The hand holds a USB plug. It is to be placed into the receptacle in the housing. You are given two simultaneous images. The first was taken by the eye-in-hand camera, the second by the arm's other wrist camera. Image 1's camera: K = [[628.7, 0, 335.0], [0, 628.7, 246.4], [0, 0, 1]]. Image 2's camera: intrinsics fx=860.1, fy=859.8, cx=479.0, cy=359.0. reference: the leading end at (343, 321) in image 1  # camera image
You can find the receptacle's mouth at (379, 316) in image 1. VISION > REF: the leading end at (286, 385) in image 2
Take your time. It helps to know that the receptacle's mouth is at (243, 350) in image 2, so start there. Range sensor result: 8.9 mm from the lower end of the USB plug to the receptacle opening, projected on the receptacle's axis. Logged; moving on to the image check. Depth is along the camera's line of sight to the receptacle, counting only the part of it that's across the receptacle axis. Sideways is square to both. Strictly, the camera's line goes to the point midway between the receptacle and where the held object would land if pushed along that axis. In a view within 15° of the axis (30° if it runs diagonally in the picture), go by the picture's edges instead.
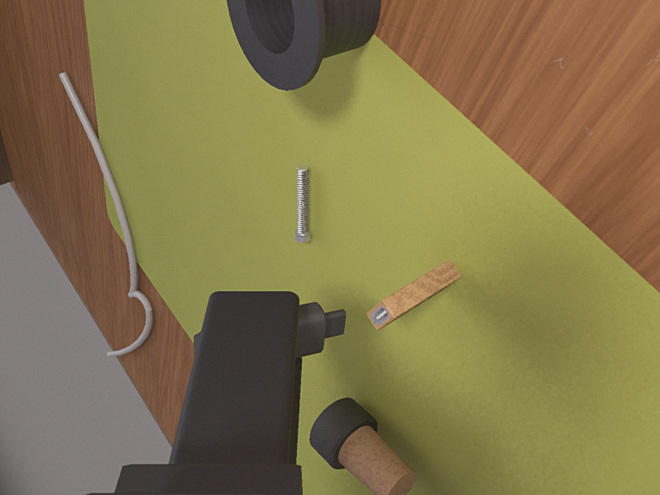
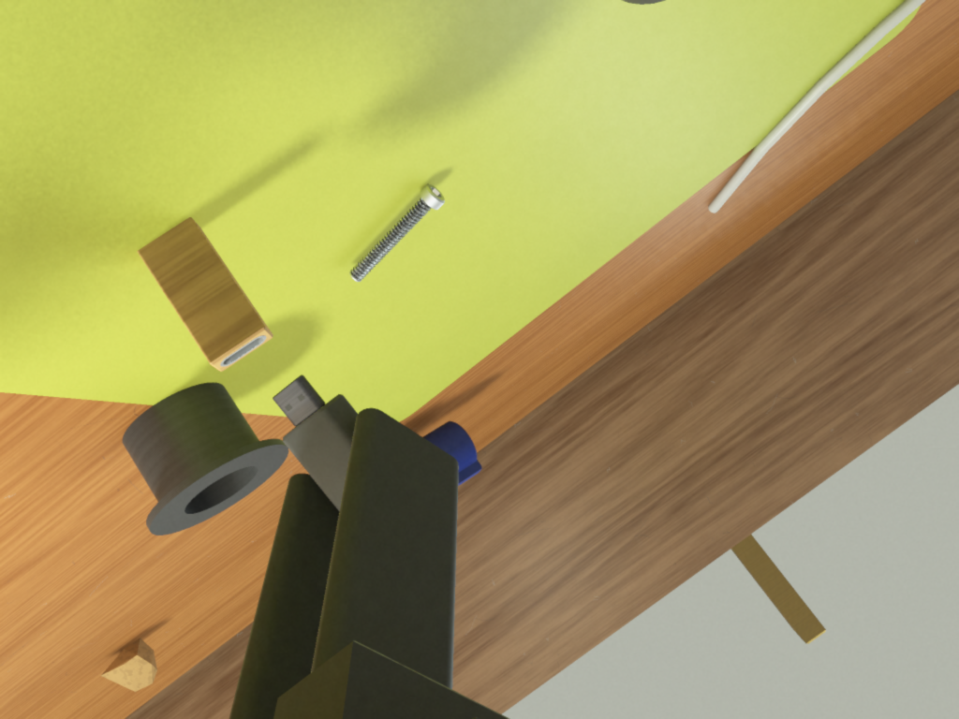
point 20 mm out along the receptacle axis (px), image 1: (322, 350)
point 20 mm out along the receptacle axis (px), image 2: (301, 439)
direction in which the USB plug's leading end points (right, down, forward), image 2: [-0.61, -0.79, -0.08]
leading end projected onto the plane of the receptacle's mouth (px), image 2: (261, 348)
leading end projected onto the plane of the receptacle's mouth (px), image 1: (367, 307)
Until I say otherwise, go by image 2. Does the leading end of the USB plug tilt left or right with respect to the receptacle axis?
left
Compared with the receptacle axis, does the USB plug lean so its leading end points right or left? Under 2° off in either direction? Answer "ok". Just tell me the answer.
left
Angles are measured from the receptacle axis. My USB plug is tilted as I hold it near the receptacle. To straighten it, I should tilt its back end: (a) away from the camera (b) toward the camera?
b
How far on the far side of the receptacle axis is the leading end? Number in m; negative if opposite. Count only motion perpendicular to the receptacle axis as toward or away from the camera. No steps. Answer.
0.004
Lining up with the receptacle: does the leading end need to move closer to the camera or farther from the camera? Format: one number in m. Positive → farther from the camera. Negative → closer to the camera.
-0.004
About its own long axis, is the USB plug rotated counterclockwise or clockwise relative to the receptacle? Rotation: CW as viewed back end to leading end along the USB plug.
counterclockwise
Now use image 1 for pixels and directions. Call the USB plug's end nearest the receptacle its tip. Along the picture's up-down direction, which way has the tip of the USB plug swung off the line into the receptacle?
Downward
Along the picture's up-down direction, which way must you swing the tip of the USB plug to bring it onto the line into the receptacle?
Upward
